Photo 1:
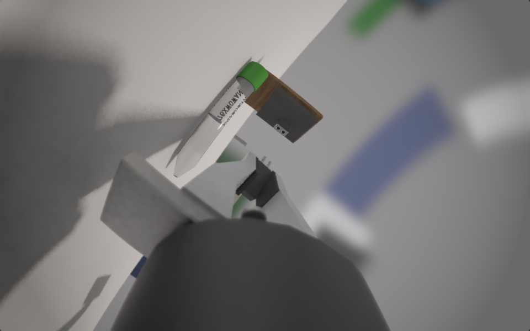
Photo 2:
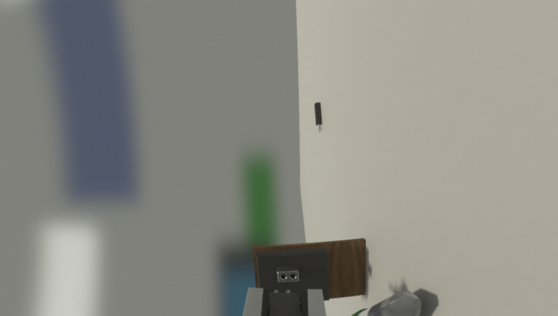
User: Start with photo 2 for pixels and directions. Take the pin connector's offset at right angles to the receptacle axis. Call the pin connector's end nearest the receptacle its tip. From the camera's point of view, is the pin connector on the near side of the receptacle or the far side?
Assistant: The near side.
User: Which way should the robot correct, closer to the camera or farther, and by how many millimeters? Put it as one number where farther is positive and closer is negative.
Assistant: +3.6 mm
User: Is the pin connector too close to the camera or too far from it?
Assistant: Too close
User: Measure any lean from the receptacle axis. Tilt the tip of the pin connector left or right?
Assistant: Right
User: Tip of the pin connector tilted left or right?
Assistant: Left
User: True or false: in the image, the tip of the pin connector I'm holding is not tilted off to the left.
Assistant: False
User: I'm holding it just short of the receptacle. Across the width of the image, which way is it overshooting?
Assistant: To the left.
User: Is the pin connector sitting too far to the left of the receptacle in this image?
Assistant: Yes
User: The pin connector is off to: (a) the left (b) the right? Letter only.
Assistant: a
